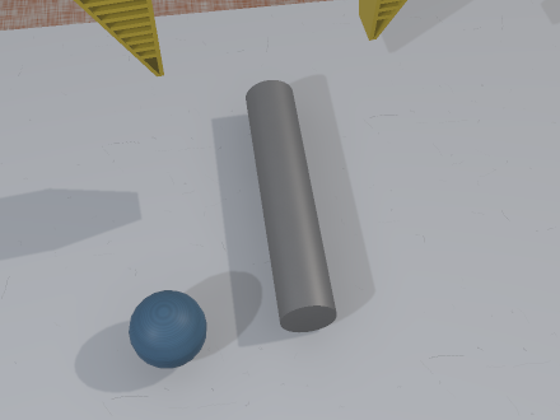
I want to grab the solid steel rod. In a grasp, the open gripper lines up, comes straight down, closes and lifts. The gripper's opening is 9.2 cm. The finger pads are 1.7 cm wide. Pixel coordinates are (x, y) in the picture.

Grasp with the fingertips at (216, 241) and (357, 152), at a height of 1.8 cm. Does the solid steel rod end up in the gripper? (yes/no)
no
